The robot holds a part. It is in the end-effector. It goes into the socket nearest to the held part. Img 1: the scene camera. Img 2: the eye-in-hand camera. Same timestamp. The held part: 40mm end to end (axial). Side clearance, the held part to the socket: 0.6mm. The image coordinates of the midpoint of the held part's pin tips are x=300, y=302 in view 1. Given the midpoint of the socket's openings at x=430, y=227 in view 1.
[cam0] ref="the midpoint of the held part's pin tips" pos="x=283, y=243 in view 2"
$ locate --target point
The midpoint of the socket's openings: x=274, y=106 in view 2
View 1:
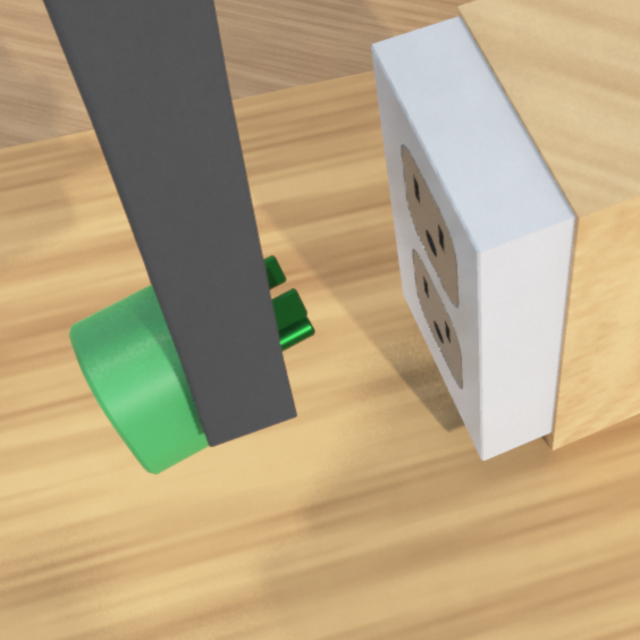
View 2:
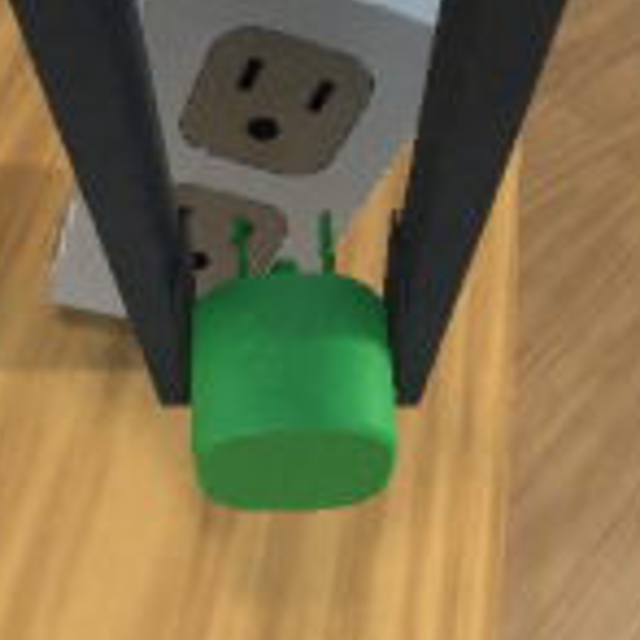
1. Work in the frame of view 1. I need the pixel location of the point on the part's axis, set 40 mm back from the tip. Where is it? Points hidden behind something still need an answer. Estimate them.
x=111, y=402
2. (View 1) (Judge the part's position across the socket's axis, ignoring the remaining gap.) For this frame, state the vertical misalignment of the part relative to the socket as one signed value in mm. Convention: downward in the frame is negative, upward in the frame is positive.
-5.0 mm
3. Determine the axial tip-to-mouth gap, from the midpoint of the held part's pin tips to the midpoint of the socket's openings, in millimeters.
29.4 mm
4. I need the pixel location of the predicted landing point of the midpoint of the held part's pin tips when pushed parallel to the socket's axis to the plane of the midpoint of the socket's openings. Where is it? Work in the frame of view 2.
x=288, y=125
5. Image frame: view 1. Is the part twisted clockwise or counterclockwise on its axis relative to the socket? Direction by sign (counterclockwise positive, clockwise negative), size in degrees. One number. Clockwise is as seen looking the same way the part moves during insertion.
22
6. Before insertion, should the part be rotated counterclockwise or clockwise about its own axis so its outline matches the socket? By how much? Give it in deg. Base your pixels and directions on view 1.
Clockwise, 22°
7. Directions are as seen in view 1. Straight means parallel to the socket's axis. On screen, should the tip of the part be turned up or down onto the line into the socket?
down
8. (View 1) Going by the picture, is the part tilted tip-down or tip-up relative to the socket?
tip-up
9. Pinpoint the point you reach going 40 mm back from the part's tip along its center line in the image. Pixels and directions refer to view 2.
x=296, y=473
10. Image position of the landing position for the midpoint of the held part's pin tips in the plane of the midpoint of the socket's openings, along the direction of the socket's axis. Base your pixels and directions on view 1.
x=438, y=251
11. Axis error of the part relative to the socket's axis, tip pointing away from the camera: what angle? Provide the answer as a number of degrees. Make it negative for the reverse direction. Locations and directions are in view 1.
0
